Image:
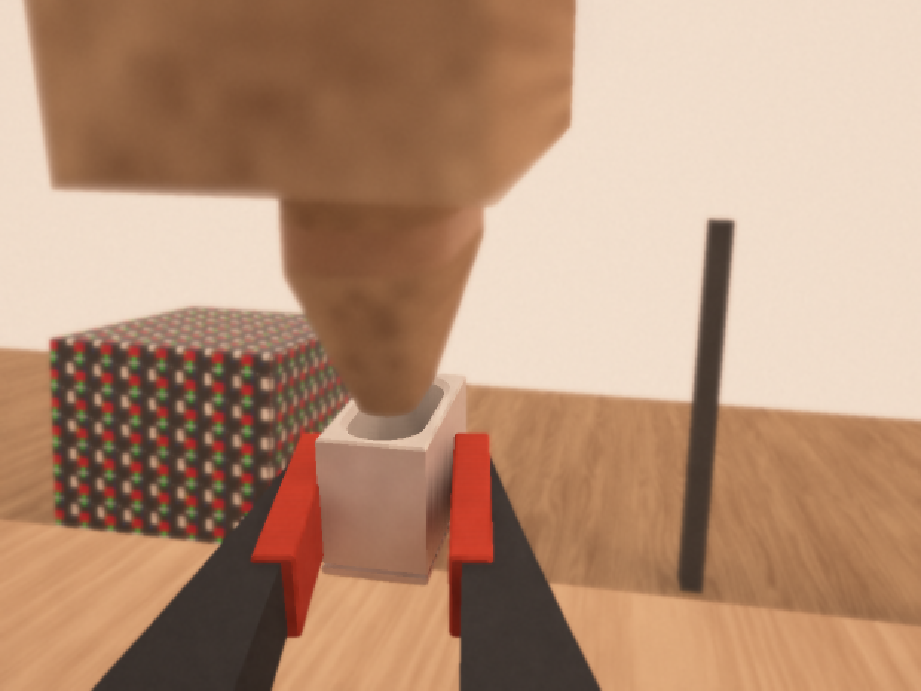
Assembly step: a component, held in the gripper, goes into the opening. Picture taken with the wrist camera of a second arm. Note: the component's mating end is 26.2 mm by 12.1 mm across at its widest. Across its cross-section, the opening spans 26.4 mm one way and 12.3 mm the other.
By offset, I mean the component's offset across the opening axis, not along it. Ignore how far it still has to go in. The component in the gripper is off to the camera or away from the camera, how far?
To the camera, 63.2 mm.
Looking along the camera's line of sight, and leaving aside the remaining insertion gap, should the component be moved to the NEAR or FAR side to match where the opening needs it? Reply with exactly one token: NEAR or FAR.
FAR
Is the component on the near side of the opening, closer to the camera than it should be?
Yes
